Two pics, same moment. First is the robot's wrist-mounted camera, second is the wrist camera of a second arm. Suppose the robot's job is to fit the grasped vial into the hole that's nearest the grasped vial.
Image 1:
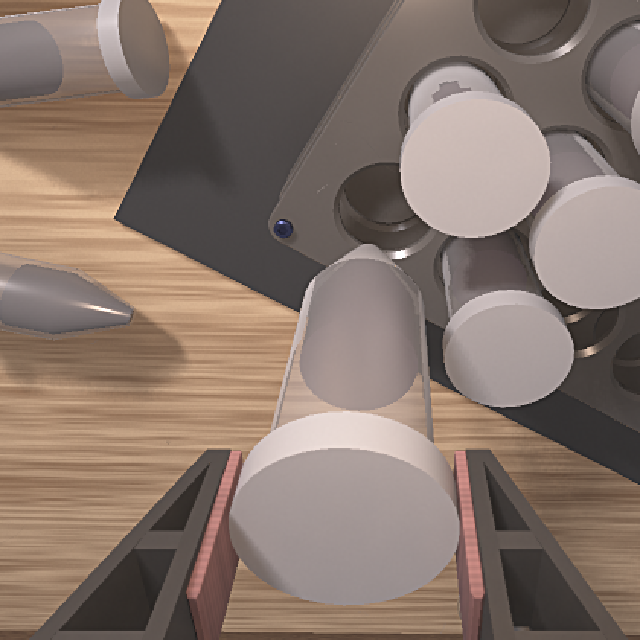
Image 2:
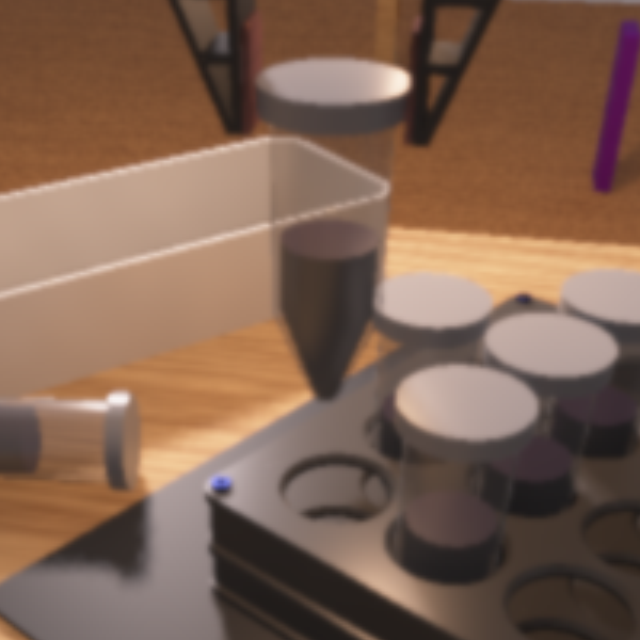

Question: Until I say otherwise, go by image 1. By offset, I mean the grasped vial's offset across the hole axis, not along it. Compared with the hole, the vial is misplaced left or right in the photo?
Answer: Left
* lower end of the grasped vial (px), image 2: [324, 396]
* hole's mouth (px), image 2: [338, 487]
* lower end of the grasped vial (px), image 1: [368, 254]
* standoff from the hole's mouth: 28 mm
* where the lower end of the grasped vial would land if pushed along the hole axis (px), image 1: [372, 208]
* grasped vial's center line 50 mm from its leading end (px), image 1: [356, 387]
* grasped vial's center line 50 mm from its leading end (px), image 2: [329, 213]
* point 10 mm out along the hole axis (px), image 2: [339, 458]
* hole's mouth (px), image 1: [387, 212]
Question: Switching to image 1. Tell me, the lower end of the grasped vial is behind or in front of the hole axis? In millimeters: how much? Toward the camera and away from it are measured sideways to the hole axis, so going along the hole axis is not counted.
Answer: in front, 1 mm
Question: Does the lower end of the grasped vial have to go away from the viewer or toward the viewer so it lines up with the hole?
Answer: away
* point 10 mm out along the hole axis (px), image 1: [387, 227]
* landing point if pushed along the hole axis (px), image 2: [322, 482]
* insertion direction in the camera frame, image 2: [0.00, 0.75, 0.66]
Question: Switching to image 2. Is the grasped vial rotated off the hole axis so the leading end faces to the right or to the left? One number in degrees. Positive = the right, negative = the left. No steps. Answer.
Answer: 0
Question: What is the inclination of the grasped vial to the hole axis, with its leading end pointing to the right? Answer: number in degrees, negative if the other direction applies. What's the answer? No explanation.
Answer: 0
